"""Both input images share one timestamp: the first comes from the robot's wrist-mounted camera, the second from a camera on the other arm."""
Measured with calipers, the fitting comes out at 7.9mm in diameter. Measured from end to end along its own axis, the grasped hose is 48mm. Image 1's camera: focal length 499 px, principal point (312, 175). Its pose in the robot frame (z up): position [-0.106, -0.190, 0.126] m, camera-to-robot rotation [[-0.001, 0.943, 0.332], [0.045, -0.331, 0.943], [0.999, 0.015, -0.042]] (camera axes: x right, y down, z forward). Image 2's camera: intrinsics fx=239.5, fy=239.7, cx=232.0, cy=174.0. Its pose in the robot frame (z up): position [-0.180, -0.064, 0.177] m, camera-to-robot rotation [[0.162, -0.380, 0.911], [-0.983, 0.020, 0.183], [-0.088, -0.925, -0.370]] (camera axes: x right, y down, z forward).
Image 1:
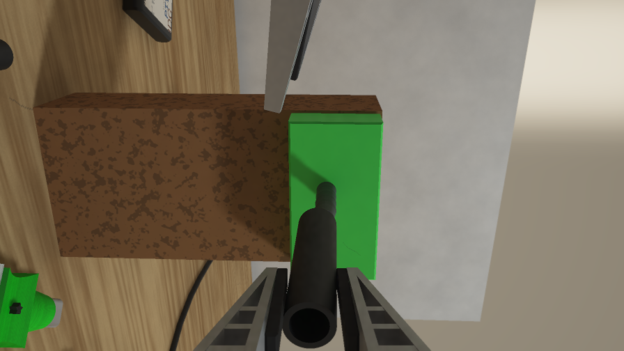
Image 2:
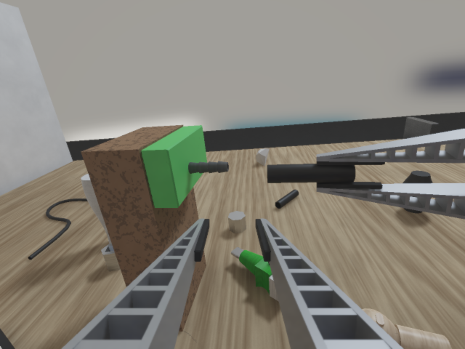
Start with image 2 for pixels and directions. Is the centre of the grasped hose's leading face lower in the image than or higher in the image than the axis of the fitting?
Lower
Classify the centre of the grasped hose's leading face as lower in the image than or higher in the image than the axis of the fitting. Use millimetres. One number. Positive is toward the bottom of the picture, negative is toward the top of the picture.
5.1
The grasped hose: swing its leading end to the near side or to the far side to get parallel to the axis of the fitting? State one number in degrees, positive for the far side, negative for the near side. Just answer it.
0.0
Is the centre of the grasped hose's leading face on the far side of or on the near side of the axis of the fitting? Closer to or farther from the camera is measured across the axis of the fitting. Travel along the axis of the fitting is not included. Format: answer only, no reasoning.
Near side
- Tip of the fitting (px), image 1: (325, 217)
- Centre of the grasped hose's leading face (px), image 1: (317, 224)
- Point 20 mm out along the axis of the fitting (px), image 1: (323, 244)
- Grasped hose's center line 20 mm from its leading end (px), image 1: (314, 258)
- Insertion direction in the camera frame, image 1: [0.04, -0.33, 0.94]
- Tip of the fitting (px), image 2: (227, 166)
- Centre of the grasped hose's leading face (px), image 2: (267, 174)
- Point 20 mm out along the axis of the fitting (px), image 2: (258, 166)
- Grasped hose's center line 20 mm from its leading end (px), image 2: (301, 173)
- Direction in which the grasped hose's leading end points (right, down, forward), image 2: [-0.98, 0.02, 0.18]
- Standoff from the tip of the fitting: 25.9 mm
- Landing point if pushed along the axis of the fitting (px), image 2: (225, 174)
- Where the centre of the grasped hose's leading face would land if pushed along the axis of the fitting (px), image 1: (320, 192)
